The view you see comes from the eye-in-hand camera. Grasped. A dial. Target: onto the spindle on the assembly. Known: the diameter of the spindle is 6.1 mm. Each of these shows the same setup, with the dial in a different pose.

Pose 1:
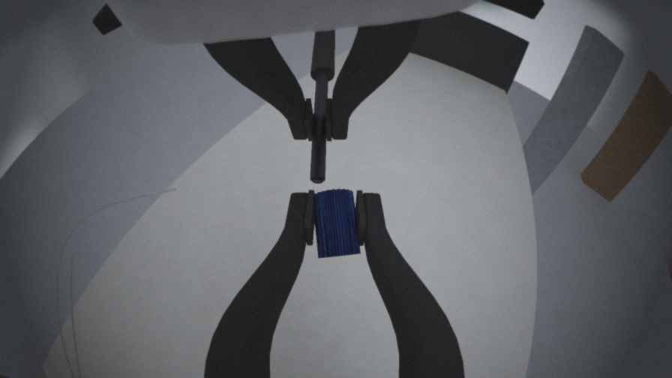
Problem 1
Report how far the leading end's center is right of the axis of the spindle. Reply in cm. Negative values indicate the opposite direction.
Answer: 0.6

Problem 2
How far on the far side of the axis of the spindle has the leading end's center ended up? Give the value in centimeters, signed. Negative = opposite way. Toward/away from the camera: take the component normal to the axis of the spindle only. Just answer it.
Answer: -0.1

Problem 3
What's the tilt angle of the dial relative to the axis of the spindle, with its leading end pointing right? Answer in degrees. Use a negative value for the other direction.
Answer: -7
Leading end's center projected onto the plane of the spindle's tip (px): (332, 181)

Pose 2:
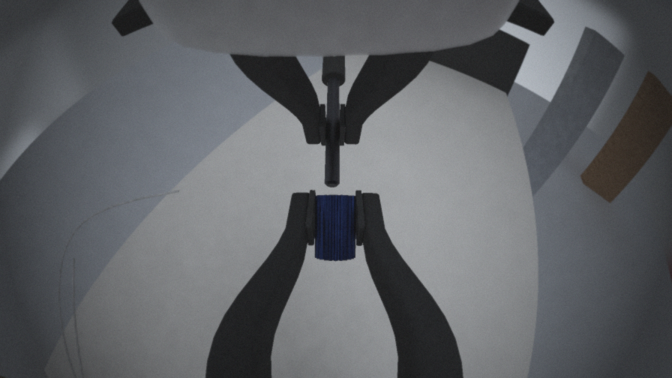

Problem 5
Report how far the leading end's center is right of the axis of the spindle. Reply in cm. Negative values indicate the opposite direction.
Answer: 0.1

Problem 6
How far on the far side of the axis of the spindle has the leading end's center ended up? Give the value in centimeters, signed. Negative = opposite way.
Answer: -0.4

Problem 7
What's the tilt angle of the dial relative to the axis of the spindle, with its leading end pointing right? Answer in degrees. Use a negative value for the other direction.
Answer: 0
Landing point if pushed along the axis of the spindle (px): (335, 182)

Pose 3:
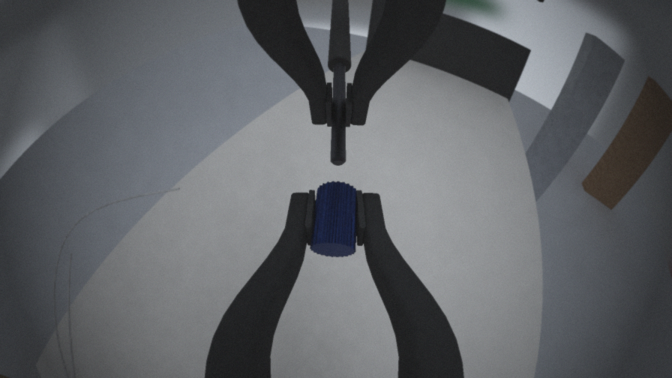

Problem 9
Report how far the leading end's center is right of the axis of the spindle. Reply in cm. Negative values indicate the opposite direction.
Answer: 0.0

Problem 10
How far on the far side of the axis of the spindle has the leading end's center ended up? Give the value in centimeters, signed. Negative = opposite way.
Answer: 0.3

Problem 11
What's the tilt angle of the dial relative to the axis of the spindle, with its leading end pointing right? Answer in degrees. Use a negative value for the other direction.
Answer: 3
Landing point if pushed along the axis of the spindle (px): (337, 167)

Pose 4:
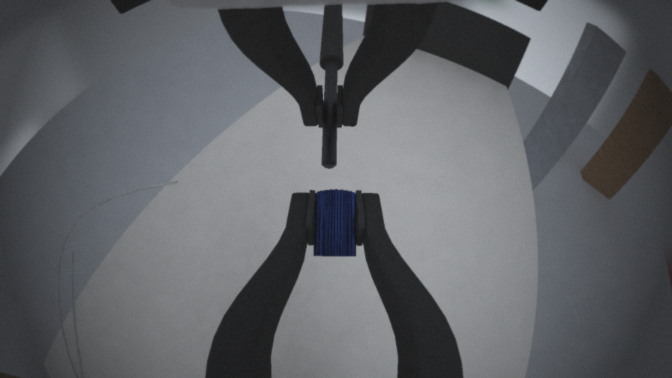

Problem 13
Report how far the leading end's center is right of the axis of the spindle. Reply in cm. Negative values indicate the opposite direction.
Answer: 0.3

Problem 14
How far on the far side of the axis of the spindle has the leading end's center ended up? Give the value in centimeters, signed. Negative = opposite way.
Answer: 0.0

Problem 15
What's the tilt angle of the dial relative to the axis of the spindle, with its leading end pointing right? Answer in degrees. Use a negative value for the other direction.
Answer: 0
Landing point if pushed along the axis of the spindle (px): (335, 166)
